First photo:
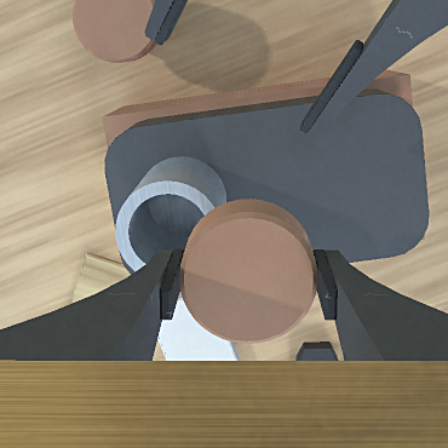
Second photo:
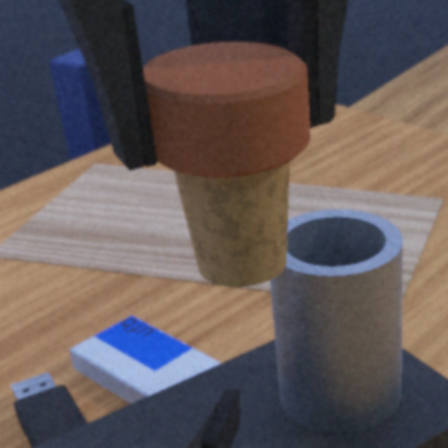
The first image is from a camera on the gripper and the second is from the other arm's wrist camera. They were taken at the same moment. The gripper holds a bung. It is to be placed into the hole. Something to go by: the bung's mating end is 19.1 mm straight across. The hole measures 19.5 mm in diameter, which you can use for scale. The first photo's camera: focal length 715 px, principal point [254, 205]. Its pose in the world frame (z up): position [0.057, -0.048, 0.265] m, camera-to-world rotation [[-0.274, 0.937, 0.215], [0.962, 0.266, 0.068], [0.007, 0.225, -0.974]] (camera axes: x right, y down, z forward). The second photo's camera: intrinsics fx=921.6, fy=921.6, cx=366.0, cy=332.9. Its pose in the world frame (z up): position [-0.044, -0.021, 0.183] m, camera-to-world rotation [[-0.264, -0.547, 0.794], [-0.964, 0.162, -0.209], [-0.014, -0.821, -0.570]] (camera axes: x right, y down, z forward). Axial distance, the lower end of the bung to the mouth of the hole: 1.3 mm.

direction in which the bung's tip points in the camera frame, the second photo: [0.01, 0.82, 0.57]
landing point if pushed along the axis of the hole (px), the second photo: [243, 270]
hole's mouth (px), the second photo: [334, 240]

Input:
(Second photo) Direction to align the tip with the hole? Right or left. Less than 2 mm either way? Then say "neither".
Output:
right

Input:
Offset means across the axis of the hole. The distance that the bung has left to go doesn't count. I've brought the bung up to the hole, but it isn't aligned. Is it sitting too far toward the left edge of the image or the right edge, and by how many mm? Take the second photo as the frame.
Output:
The left edge, 17.3 mm
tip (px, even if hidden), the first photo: [248, 231]
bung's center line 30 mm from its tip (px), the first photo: [248, 271]
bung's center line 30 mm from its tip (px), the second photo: [225, 103]
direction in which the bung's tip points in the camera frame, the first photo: [-0.01, -0.22, 0.97]
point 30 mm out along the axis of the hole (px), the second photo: [328, 86]
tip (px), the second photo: [242, 263]

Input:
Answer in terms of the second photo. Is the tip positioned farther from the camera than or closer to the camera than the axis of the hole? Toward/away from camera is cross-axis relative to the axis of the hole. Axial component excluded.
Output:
closer

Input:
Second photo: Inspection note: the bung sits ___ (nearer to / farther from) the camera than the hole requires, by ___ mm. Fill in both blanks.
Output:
Nearer to, 8.9 mm
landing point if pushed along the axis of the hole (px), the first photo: [248, 230]
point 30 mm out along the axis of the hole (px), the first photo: [152, 272]
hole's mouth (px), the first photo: [168, 233]

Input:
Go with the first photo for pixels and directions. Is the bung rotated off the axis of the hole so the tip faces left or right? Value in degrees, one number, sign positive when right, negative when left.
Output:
0
